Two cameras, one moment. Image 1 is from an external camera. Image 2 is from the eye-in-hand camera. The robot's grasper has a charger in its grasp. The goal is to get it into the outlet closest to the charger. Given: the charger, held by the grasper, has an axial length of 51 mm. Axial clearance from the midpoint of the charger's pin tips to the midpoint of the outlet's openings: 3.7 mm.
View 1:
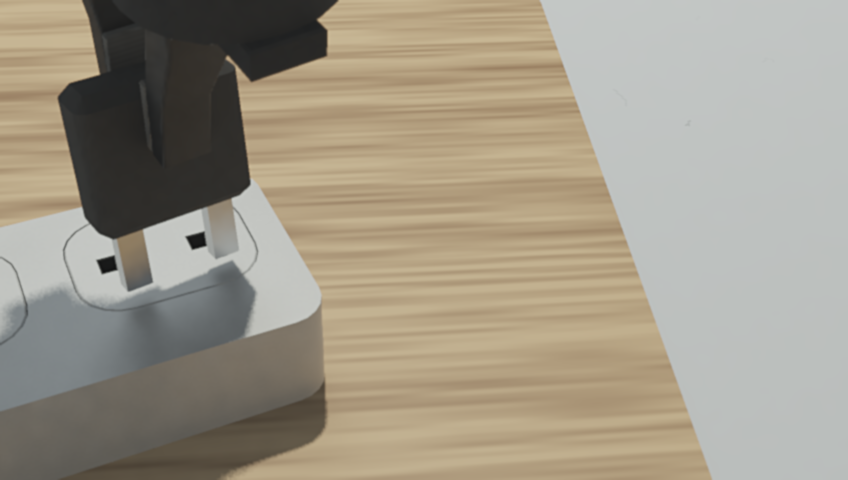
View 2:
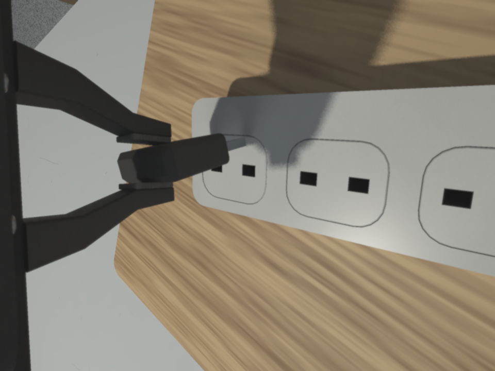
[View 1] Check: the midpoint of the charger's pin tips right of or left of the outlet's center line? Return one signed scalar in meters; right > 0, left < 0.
+0.0042
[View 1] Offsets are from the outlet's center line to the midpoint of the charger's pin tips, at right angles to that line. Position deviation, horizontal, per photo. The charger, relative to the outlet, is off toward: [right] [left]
Right
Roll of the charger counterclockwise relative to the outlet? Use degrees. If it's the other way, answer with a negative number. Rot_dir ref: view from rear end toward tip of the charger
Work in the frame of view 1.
+9
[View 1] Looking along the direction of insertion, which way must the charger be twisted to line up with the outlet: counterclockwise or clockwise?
clockwise
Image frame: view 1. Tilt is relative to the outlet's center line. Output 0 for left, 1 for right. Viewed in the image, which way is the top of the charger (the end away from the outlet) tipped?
0
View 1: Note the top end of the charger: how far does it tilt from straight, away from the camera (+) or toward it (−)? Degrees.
8°
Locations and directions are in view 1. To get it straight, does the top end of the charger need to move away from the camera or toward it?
Toward
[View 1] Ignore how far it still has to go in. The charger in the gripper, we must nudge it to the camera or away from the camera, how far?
Away from the camera, 12.1 mm.
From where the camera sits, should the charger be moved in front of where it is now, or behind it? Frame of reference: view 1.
behind
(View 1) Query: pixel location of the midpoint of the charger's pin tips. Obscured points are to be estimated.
[181, 268]
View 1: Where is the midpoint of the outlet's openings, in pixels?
[160, 250]
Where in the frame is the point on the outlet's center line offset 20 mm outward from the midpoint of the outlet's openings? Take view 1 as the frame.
[150, 185]
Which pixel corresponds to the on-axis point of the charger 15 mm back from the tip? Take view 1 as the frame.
[171, 214]
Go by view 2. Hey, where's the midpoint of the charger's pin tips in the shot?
[224, 144]
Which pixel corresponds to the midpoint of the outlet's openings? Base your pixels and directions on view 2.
[231, 168]
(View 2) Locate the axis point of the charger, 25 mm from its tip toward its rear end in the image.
[189, 154]
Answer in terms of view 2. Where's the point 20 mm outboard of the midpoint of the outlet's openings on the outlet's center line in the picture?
[205, 172]
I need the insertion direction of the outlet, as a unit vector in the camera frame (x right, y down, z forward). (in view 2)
[0.60, -0.14, 0.79]
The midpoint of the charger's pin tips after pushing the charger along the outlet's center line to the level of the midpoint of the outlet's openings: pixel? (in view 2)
[229, 144]
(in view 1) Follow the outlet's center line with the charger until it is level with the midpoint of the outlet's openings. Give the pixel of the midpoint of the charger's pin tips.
[183, 280]
